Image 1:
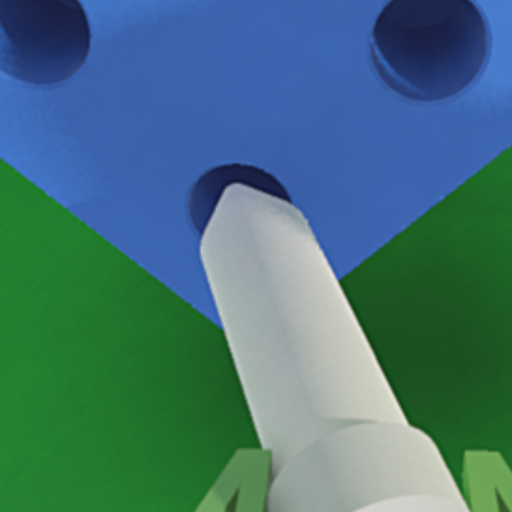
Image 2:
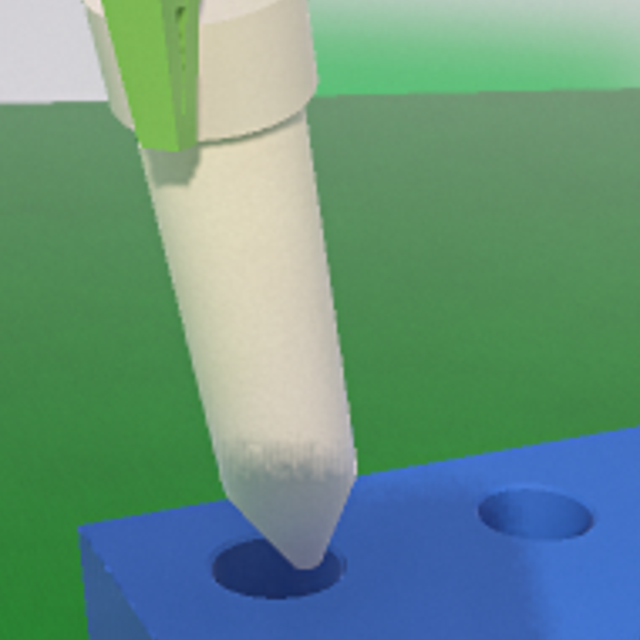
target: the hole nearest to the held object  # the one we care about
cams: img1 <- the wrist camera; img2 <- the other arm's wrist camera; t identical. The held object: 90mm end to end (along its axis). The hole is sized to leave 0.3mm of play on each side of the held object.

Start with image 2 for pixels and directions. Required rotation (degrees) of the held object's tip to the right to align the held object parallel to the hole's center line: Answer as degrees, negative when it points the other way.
-8

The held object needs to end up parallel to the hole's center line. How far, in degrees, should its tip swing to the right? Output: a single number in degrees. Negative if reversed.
-8

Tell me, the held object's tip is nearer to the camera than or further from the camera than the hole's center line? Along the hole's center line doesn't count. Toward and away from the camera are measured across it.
nearer

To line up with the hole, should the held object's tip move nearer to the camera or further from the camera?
further

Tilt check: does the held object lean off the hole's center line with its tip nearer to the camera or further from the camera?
further
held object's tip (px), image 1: (236, 195)
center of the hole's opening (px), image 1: (240, 212)
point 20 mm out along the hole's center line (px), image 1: (229, 268)
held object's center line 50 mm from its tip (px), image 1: (302, 358)
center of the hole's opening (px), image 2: (277, 563)
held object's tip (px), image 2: (306, 558)
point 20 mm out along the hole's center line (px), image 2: (276, 448)
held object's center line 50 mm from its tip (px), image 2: (253, 289)
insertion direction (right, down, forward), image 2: [-0.07, 0.84, 0.53]
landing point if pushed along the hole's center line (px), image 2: (306, 567)
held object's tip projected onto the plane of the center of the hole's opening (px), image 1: (237, 190)
